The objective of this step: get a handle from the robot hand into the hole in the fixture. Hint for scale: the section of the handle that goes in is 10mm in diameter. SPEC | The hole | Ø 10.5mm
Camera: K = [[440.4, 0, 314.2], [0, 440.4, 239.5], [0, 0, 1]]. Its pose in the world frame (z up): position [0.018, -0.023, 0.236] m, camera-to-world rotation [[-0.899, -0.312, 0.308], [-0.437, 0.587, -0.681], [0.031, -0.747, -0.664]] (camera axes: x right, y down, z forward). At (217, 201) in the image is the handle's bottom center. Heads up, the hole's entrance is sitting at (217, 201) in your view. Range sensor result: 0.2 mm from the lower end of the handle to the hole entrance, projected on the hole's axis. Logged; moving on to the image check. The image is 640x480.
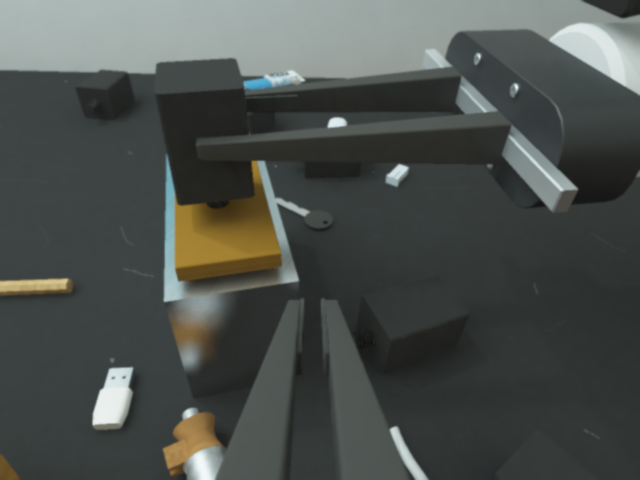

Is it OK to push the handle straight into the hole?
Yes. It's lined up and straight, so push it straight in.
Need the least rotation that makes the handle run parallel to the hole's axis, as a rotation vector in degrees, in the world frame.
[0, 0, 0]
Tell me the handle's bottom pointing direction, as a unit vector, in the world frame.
[-0.01, 0.00, -1.00]
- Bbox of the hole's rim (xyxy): [206, 195, 229, 208]
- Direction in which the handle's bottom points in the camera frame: [-0.02, 0.75, 0.66]
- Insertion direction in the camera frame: [-0.03, 0.75, 0.66]
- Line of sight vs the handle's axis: 54°
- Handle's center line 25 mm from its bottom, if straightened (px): (210, 154)
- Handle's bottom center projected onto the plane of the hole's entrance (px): (217, 201)
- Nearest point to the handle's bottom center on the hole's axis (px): (217, 201)
